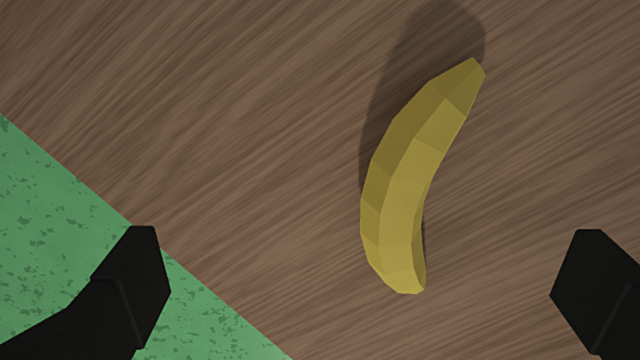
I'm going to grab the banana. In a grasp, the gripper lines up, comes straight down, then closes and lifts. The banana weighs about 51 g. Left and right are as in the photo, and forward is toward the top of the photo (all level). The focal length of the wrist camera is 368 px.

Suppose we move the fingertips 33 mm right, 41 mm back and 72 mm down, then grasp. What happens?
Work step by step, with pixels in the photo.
Open fingertips: (304, 226) and (520, 228)
Their height above the table: 8 mm
Way in: clear.
The fingers overlap it by 17 mm from their tips.
Width at the pads: 34 mm
Once gripped, the pads press on it head-on.
Weight: about 51 g
Center of mass: (405, 199), 18 mm horizontally from the middle of where it's gripped
The pads can hold that.
Answer: It's held firmly, and lifts cleanly.

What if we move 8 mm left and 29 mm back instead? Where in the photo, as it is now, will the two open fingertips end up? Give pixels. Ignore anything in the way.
(159, 334) and (504, 337)

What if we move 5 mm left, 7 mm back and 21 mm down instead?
(176, 232) and (500, 235)

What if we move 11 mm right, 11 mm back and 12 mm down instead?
(219, 261) and (561, 264)

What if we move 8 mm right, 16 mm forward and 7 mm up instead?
(171, 227) and (634, 230)

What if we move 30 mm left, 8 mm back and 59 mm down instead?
(150, 181) and (401, 182)

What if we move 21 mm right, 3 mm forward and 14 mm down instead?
(250, 221) and (607, 224)

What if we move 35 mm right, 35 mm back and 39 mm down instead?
(304, 263) and (567, 266)

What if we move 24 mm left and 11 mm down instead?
(98, 234) and (457, 237)
